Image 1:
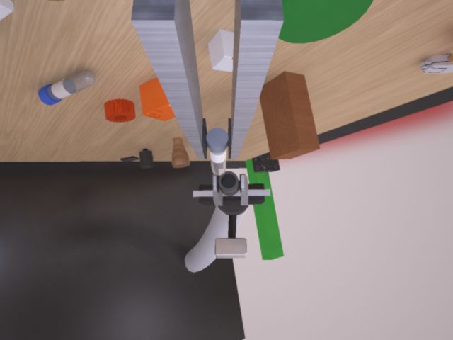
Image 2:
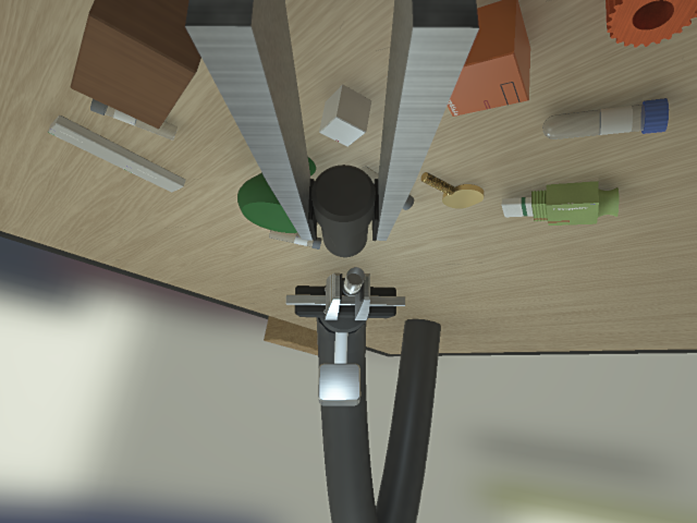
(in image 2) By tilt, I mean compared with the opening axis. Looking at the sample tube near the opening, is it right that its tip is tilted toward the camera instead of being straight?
Yes

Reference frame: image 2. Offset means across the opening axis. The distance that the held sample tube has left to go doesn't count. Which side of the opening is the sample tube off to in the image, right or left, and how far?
Right, 5.0 mm

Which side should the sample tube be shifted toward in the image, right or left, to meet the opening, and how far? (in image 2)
Left, 5.0 mm

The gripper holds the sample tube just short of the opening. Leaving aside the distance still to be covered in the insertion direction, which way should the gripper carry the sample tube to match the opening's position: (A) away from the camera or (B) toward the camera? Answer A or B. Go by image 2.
B

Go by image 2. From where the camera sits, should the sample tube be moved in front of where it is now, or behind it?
in front

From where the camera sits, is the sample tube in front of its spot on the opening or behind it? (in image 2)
behind

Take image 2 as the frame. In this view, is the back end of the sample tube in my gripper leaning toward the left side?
Yes

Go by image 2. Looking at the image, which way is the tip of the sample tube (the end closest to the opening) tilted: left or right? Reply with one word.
right
